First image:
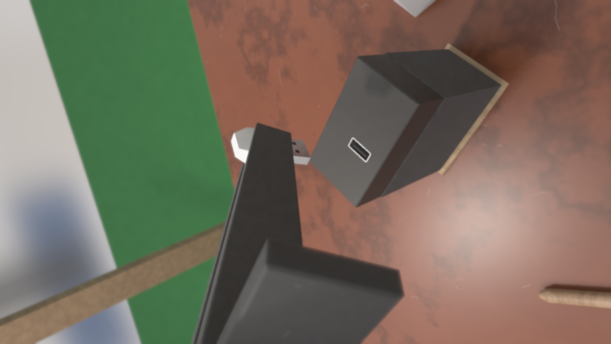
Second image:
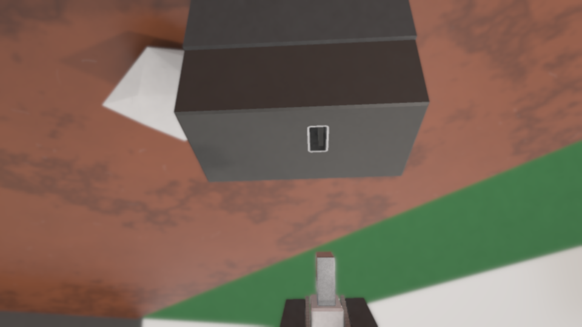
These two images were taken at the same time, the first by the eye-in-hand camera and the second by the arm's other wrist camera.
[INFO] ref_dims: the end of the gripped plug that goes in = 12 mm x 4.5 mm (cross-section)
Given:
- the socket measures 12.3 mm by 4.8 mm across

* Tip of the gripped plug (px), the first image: x=305, y=152
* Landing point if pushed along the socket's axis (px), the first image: x=348, y=140
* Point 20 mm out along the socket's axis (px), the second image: x=321, y=203
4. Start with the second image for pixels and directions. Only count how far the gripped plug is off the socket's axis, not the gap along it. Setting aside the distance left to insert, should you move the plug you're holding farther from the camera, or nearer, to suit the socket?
Nearer
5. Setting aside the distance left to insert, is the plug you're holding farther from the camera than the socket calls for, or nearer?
Farther
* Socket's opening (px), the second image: x=318, y=139
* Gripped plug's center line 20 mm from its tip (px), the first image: x=264, y=147
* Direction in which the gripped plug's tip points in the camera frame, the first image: [0.88, 0.07, 0.46]
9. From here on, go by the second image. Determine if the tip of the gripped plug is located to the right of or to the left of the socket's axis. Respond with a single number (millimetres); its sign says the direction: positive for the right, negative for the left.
0
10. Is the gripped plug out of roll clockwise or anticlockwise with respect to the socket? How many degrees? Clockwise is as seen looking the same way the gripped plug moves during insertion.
Clockwise, 1 deg
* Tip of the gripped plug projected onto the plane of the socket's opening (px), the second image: x=319, y=154
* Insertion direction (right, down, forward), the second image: [-0.01, -0.86, 0.50]
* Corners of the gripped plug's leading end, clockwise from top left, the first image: x=303, y=140, x=311, y=157, x=307, y=165, x=299, y=147
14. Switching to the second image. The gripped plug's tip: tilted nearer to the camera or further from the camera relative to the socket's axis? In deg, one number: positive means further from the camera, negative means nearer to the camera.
-24
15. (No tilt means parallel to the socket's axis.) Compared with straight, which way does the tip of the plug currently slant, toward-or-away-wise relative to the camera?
Toward the camera
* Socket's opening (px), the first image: x=359, y=149
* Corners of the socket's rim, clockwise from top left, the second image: x=309, y=127, x=327, y=126, x=326, y=150, x=309, y=151
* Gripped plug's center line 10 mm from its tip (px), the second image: x=325, y=292
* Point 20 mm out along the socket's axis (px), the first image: x=333, y=158
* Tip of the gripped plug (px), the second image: x=324, y=253
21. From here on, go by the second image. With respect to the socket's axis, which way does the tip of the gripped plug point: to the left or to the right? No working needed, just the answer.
Right
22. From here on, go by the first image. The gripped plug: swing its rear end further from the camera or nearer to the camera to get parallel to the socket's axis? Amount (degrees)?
Nearer, 15 deg
